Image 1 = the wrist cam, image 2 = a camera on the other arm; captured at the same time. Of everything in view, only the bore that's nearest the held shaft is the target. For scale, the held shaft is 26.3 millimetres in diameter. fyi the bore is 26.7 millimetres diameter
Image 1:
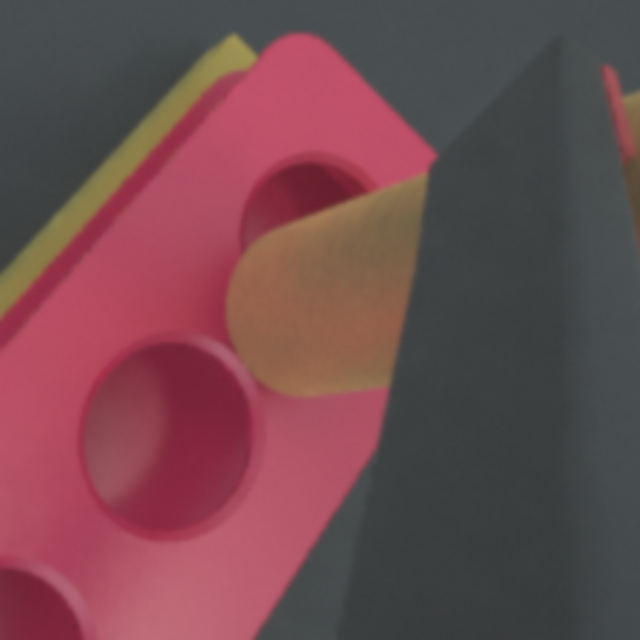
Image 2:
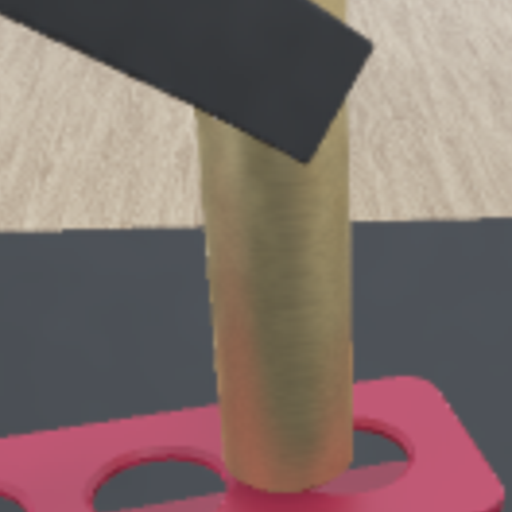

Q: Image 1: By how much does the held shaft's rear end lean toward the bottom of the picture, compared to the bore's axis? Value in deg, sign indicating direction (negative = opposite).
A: 0.0
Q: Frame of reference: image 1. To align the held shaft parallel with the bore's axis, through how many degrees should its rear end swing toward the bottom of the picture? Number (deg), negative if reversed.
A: 0.0
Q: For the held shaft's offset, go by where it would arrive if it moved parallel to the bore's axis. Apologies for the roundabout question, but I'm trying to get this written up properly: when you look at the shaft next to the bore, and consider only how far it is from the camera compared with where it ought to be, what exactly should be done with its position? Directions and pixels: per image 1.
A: Move it farther from the camera
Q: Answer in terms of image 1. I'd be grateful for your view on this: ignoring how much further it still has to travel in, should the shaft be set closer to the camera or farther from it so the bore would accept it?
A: farther
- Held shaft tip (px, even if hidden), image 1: (298, 310)
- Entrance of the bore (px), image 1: (321, 239)
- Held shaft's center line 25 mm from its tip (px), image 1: (376, 290)
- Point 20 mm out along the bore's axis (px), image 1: (381, 219)
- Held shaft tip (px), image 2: (289, 461)
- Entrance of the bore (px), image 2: (346, 453)
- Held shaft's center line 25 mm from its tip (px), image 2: (284, 355)
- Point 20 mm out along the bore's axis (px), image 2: (344, 372)
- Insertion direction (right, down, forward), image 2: [-0.05, 0.85, 0.53]
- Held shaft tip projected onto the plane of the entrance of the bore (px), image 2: (290, 472)
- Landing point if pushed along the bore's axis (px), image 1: (290, 312)
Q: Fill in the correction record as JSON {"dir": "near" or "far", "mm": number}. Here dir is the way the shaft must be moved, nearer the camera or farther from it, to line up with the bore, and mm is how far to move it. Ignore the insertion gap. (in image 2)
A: {"dir": "far", "mm": 6.1}
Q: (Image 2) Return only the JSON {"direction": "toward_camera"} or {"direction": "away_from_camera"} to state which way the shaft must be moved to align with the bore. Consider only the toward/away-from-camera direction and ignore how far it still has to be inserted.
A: {"direction": "away_from_camera"}
